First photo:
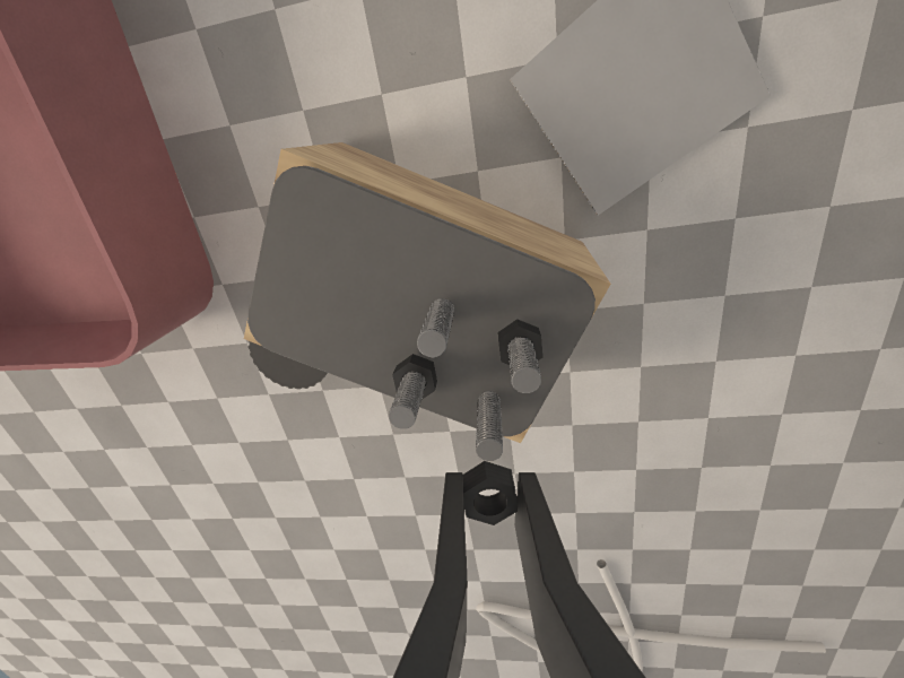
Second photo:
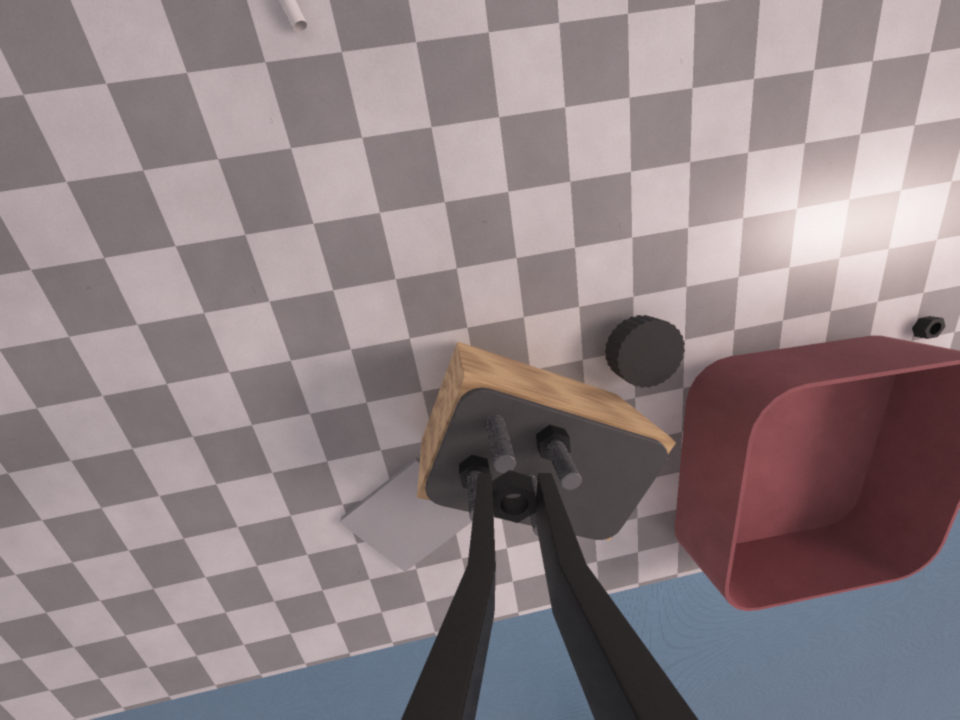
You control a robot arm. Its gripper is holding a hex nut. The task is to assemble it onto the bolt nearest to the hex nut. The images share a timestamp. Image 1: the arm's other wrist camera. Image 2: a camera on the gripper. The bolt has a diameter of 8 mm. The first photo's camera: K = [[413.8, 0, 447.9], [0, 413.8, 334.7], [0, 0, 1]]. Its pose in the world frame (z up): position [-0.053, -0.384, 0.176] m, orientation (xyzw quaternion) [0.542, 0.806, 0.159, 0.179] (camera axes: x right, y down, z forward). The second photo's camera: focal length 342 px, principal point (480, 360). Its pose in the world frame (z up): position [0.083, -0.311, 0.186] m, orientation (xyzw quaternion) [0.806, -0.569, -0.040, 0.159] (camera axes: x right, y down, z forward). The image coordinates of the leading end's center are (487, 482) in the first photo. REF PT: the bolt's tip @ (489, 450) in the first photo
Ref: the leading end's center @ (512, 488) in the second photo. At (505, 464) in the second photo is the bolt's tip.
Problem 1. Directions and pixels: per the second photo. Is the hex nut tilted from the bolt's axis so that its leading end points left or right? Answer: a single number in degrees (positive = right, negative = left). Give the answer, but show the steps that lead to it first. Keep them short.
Leading end at (512, 488)
10 mm back along its center line: (515, 513)
If it were straight, that would be at (518, 513)
The difference has a component of 3.0 px left
At about 3.49 px/mm, that's 3.0 / 3.49 = 0.9 mm
Its tail end leans asin(0.9 / 10) = 5° that way, so its leading end points right
Answer: +5
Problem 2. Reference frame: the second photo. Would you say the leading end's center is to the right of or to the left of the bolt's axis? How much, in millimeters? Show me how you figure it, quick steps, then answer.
Leading end at (512, 488), bolt at (505, 464)
Gap along the axis ≈ 12.0 mm
Pushed straight on, it lands at (506, 462)
Its miss has a component of 1.6 px right
Scale that way ≈ 2.89 px/mm
Offset = 1.6 / 2.89 = 0.6 mm
Answer: 0.6 mm right
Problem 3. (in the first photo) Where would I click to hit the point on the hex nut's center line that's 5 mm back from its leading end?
(489, 497)
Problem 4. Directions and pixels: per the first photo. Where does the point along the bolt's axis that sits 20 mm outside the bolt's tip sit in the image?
(489, 504)
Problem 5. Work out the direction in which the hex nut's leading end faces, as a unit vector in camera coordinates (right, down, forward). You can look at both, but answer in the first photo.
[0.00, -0.38, 0.93]
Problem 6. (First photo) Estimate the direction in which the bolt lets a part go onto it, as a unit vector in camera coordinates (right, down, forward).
[0.09, -0.38, 0.92]
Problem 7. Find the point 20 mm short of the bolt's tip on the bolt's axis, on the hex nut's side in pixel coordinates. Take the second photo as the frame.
(515, 509)
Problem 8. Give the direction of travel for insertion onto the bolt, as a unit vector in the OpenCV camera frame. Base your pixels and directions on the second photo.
[-0.09, -0.38, 0.92]
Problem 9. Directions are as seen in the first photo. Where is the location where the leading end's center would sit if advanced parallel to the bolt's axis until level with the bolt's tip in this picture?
(487, 452)
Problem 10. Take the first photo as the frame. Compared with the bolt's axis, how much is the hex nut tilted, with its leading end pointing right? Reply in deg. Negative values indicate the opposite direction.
-5
